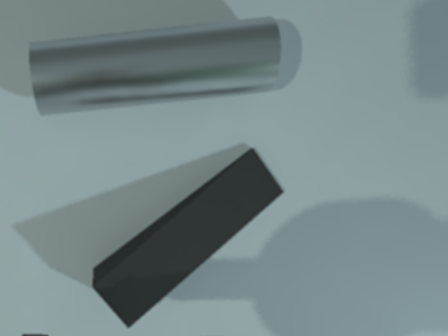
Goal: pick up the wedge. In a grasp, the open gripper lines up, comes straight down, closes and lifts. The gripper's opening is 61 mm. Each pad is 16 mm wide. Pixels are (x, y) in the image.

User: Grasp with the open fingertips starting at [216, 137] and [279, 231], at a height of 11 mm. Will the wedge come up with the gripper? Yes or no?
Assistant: No
